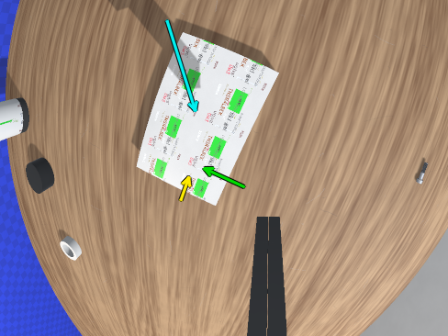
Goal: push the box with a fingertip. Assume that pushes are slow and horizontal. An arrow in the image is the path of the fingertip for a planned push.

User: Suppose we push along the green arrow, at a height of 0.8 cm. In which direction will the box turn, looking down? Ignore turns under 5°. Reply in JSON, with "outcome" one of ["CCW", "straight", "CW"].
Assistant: {"outcome": "CW"}

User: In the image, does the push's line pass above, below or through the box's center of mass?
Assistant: Below it

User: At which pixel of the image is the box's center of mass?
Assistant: (200, 120)

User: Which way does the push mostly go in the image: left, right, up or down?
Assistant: left
